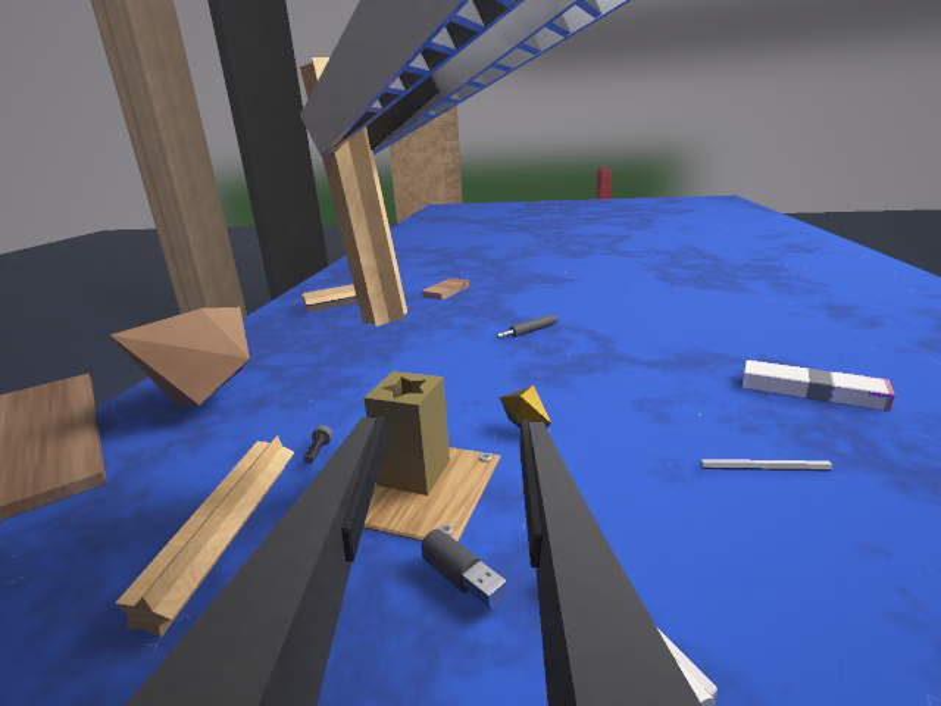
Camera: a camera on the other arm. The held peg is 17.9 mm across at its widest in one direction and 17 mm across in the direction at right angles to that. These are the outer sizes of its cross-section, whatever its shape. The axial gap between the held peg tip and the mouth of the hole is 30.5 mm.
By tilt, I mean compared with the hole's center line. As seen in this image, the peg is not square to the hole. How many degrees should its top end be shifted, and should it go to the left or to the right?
6.0 degrees, to the right
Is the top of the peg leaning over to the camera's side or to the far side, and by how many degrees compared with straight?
To the far side, 5.9 degrees.
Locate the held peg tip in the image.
(386, 319)
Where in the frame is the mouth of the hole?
(404, 386)
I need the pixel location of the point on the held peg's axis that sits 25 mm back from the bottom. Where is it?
(372, 254)
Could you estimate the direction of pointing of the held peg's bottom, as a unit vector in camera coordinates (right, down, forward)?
[0.17, 0.93, 0.31]
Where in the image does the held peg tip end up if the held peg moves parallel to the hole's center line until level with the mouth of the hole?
(395, 389)
